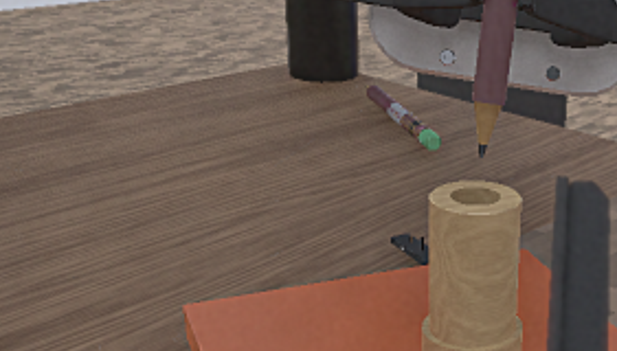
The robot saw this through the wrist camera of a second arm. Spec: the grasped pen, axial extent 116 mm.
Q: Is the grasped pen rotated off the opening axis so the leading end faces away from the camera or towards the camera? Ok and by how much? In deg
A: 13° towards

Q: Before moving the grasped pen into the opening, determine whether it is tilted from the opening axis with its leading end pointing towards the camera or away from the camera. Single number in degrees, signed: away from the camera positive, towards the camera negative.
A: -13

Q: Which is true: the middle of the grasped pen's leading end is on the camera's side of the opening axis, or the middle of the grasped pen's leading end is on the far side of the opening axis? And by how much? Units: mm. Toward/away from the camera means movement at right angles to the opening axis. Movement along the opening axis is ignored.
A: 2.0 mm to the camera's side

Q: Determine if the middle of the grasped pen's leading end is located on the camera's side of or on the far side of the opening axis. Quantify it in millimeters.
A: 2.0 mm to the camera's side

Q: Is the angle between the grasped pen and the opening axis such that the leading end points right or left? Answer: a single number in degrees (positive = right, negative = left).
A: -6

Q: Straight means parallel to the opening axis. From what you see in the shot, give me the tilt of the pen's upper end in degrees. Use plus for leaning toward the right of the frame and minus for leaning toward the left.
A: 6°

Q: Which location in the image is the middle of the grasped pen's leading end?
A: x=481, y=157

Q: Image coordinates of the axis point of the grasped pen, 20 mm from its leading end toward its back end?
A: x=490, y=84

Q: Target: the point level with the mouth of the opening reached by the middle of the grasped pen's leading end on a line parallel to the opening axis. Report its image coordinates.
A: x=480, y=198
